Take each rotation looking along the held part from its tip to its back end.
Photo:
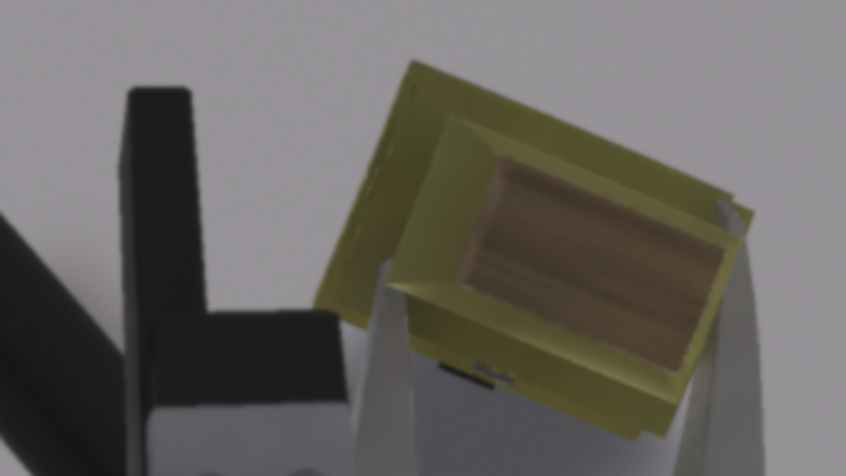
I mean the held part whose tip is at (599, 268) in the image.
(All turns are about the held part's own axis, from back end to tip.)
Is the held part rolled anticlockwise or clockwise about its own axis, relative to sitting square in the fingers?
clockwise
